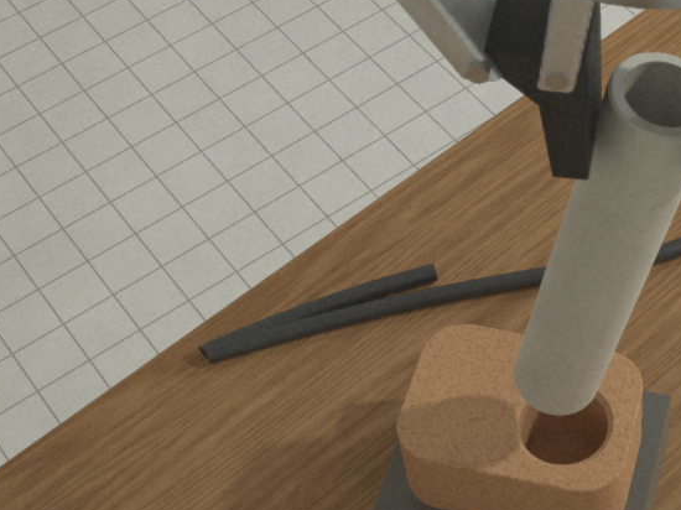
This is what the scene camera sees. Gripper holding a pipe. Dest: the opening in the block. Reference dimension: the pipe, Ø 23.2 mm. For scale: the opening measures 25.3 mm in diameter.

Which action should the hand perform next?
Swing the pipe's upper end 12 degrees left and 4 degrees to the far side, pivoting on its tip. Move the pipe 1.2 mm right and 1.7 mm to the near side. Then push it straight in.
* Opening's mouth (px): (563, 422)
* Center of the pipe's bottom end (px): (556, 376)
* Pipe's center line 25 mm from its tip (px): (574, 329)
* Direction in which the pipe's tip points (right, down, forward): [-0.20, 0.56, 0.81]
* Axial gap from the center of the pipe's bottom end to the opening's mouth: 21.3 mm
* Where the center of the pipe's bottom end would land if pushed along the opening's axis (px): (558, 417)
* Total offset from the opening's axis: 2.1 mm
